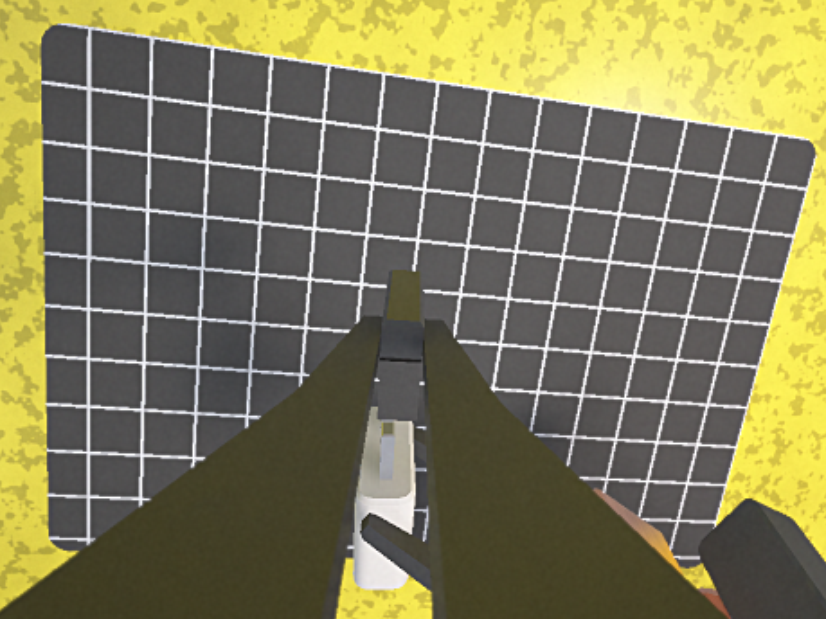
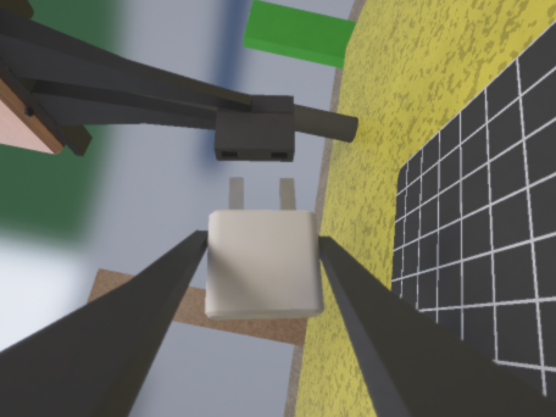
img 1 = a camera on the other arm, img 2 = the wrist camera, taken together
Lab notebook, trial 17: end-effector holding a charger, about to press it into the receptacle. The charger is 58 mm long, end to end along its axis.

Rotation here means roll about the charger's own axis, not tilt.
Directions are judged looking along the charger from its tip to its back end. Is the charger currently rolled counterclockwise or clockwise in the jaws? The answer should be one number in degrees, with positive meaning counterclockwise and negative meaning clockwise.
3
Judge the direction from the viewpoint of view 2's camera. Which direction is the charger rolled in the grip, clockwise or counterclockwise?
Clockwise
